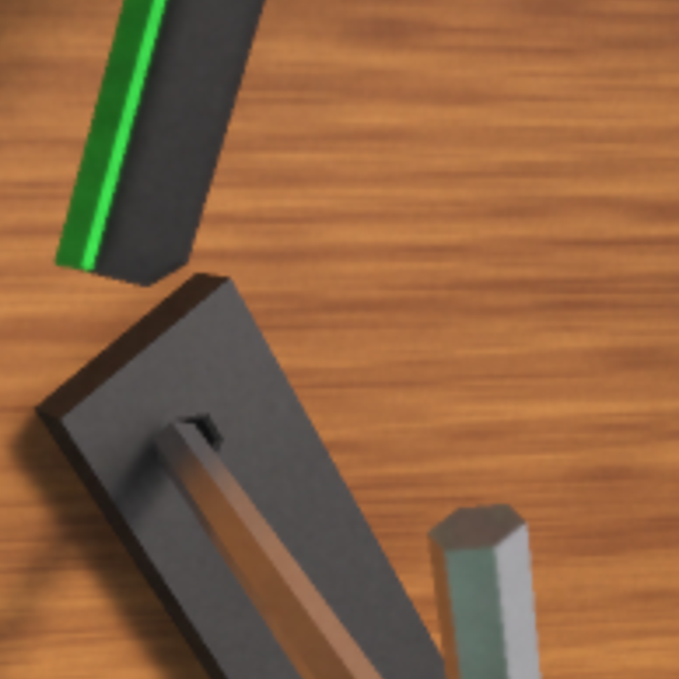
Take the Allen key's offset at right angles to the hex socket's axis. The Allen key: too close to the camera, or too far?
Too close
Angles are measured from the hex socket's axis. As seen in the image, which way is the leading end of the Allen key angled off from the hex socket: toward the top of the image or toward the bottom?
top
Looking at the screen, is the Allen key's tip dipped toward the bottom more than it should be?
No
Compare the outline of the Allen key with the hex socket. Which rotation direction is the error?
Clockwise
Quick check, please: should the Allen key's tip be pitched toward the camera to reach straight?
Yes
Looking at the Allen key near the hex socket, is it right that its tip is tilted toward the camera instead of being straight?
No
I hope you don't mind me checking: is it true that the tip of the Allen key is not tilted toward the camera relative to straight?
Yes
